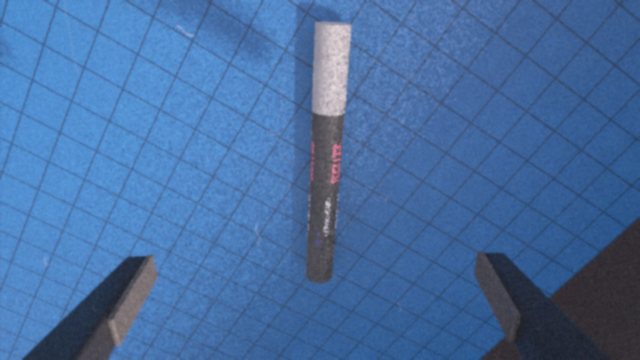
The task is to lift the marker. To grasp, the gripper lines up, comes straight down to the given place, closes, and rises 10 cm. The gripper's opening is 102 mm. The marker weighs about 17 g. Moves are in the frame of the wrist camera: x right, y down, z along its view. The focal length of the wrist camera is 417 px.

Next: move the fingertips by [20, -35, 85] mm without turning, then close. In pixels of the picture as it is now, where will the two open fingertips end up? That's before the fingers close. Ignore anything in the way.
[258, 164] and [452, 162]

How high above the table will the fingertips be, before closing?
5 mm

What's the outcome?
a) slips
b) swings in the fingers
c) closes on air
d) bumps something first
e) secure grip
e
